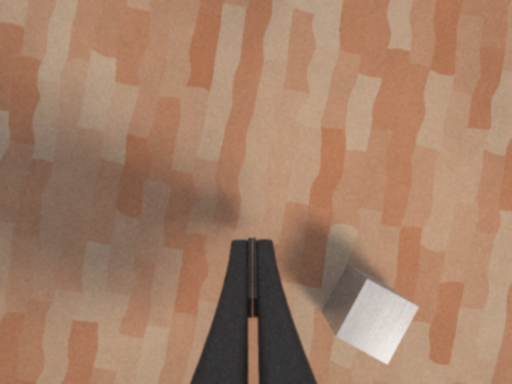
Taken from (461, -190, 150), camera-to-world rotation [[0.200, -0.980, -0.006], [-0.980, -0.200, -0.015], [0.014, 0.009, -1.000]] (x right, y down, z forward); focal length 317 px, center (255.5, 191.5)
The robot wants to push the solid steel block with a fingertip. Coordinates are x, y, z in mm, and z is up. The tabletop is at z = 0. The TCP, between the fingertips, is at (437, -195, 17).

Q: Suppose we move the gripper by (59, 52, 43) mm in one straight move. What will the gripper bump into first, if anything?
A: Nothing

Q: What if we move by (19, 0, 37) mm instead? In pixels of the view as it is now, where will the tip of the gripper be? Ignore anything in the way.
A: (264, 209)

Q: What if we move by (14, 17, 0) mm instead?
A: (220, 207)

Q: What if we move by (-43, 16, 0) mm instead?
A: (194, 339)

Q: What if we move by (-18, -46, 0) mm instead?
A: (350, 310)
